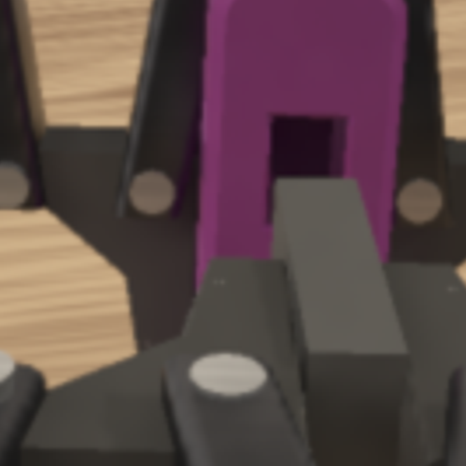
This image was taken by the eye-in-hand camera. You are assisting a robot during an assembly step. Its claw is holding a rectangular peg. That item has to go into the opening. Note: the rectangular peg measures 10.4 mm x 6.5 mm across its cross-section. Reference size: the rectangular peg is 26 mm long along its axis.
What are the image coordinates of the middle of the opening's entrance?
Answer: (306, 173)
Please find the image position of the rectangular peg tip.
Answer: (312, 236)
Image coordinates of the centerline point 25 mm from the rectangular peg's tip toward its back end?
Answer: (350, 410)
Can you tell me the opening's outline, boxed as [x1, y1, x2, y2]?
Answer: [265, 116, 348, 229]
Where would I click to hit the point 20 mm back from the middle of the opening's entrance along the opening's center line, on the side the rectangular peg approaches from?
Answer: (324, 274)
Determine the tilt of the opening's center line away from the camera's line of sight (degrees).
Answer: 24°
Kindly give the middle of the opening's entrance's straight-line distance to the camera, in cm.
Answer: 13.9 cm
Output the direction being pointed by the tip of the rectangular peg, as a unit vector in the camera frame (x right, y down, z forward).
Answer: [-0.03, -0.34, 0.94]
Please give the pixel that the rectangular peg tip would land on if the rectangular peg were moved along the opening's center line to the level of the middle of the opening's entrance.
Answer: (299, 164)
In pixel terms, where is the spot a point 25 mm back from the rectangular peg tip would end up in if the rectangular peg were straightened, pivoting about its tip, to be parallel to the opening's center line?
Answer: (340, 400)
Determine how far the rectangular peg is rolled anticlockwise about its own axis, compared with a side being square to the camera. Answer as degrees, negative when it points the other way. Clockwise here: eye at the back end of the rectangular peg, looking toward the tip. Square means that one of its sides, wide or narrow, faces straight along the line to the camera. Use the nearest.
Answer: -15
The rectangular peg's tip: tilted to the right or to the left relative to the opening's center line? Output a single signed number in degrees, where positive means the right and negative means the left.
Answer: -1
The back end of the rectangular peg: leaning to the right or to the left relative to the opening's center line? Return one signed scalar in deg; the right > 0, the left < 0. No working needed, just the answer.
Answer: 1
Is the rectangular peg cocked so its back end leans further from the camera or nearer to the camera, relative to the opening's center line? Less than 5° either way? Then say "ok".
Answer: ok
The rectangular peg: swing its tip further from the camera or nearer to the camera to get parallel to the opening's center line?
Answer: further
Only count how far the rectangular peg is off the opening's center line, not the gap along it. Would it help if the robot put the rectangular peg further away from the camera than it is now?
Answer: Yes
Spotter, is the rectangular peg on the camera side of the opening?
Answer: Yes
